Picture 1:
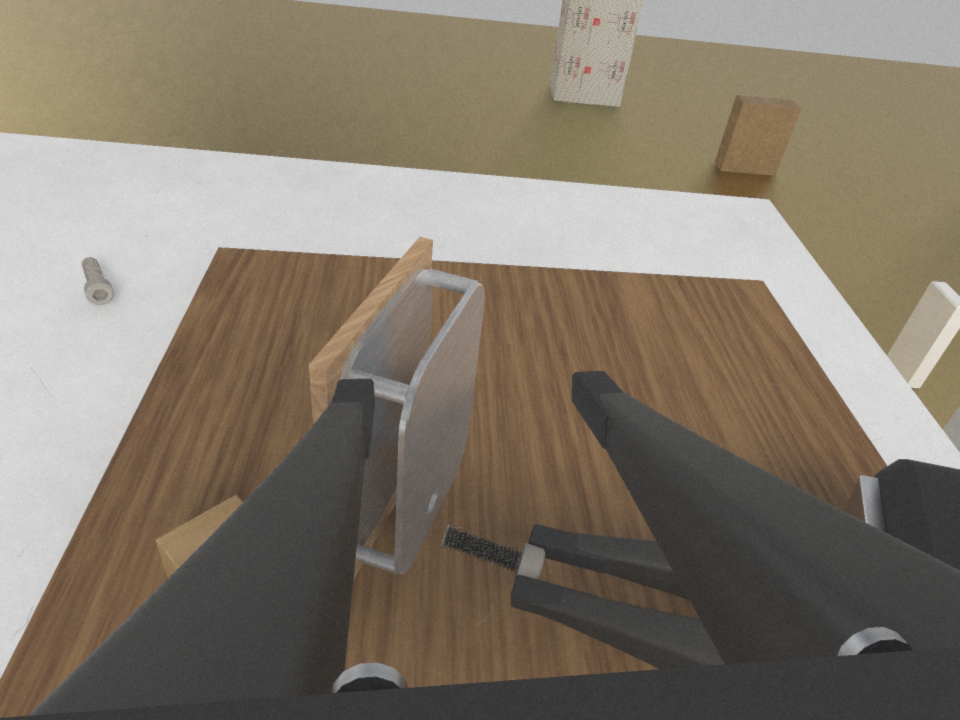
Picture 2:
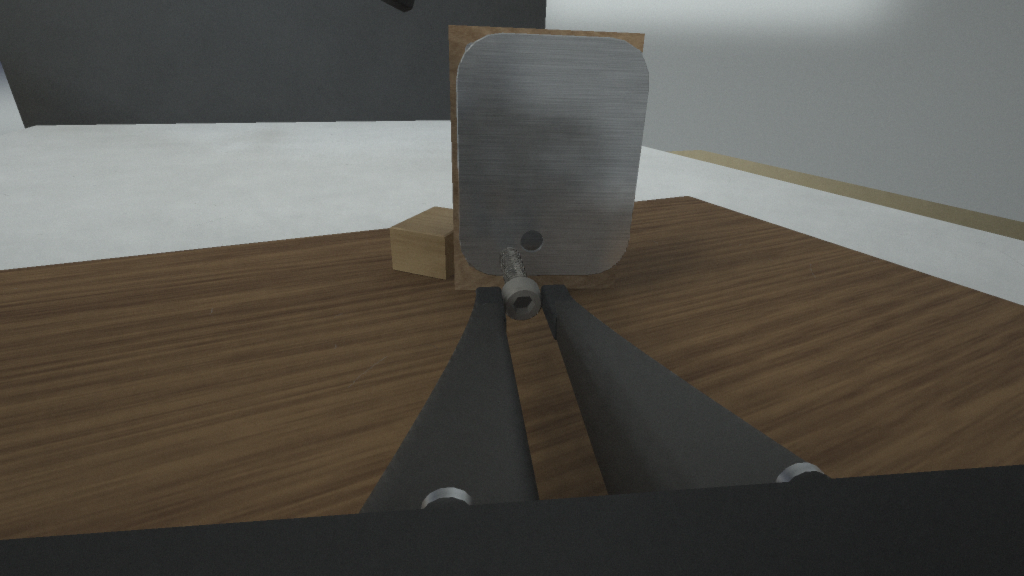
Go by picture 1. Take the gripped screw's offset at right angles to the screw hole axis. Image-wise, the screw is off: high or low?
Low
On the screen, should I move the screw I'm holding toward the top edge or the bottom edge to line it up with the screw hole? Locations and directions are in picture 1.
top
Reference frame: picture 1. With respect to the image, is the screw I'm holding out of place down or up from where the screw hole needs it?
down
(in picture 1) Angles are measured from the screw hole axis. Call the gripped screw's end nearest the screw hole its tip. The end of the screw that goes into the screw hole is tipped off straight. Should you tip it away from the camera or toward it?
away
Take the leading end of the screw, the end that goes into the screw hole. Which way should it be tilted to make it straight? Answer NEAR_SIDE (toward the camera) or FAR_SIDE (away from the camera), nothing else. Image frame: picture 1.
FAR_SIDE
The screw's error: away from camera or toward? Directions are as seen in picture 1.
Toward the camera.
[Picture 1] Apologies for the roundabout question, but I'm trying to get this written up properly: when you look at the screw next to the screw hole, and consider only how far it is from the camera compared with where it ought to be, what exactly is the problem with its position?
It's too close to the camera
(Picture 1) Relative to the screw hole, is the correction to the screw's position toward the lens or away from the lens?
Away from the lens
